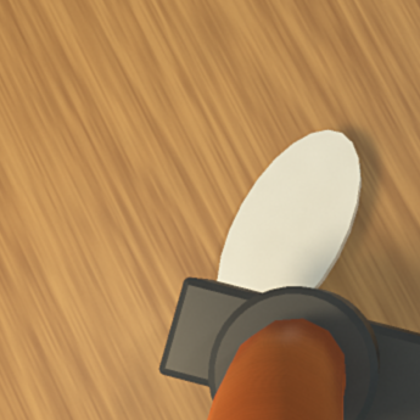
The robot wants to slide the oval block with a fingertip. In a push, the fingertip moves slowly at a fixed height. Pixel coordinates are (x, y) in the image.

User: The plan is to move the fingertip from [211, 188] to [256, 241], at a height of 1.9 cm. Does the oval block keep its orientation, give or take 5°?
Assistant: No
